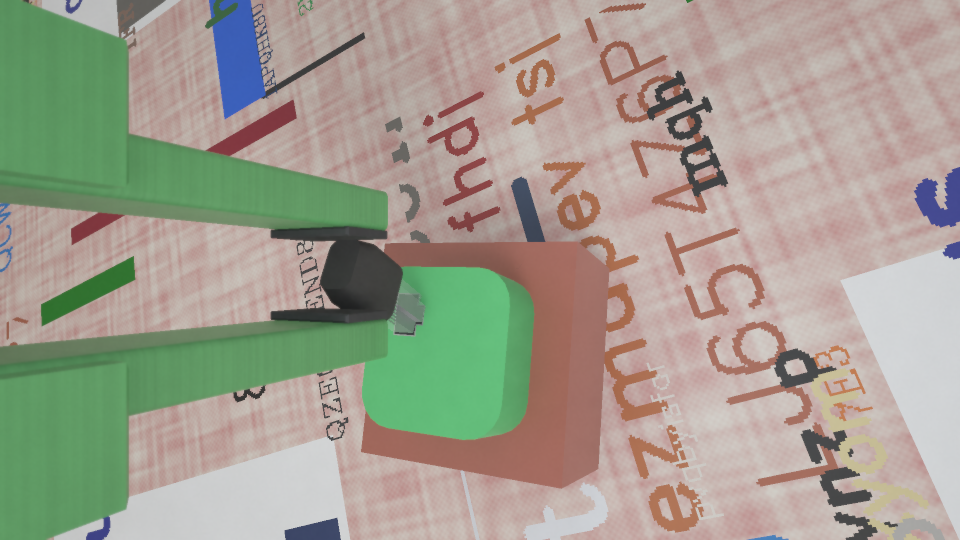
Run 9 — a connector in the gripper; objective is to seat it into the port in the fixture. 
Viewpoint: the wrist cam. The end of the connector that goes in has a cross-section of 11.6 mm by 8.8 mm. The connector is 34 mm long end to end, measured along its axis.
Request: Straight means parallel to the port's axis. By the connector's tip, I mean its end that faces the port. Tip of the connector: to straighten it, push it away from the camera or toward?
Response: Away
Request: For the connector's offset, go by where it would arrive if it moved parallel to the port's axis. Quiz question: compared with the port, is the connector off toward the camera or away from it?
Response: Toward it
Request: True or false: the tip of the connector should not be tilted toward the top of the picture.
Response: False
